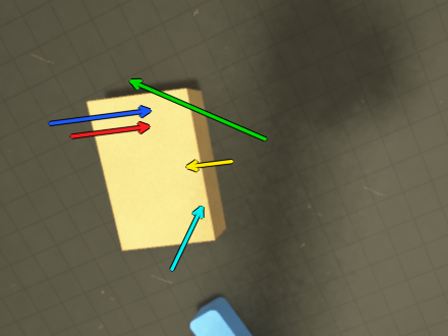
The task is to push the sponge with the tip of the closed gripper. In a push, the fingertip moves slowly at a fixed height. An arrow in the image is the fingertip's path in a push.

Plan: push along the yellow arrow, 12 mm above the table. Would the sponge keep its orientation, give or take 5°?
Yes

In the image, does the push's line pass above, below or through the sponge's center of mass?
Through it

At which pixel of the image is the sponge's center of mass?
(162, 170)

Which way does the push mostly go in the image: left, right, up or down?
left

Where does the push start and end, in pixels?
From (231, 161) to (188, 166)
